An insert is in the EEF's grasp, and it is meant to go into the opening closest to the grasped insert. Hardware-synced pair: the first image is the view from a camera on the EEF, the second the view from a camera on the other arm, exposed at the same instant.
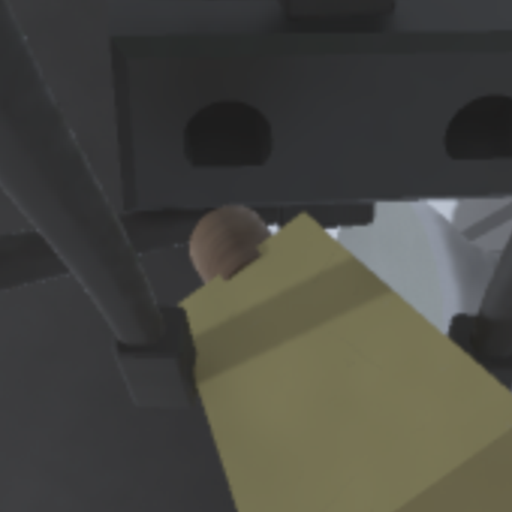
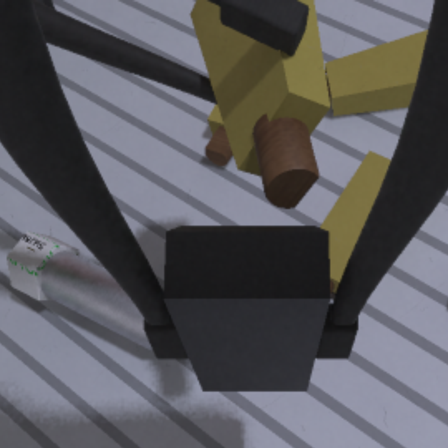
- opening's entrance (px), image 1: (228, 142)
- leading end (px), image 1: (228, 242)
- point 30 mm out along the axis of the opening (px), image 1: (246, 253)
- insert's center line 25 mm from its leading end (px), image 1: (278, 318)
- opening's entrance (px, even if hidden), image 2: (256, 259)
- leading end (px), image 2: (293, 189)
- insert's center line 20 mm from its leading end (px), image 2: (278, 124)
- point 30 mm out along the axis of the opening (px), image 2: (257, 137)
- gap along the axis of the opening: 16 mm
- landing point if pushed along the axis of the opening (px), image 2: (294, 256)
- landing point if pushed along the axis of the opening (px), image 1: (219, 185)
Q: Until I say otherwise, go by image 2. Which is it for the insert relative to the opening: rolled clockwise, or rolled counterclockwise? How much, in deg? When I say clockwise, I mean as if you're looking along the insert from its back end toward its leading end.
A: 31° counterclockwise
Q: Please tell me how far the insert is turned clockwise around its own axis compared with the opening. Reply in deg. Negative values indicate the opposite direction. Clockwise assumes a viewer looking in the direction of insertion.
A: -31
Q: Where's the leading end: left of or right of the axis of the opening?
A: right
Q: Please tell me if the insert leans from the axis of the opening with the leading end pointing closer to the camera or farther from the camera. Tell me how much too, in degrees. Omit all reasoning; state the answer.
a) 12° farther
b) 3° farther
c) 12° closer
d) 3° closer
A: c
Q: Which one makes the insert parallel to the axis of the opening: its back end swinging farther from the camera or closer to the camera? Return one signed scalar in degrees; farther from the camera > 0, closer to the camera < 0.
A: -12
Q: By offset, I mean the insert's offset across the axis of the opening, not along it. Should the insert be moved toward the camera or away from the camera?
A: away from the camera
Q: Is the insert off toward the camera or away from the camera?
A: toward the camera
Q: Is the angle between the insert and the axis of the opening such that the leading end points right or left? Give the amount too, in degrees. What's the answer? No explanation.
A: 9° right
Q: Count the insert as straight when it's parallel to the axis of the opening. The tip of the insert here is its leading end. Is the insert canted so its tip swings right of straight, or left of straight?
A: Right
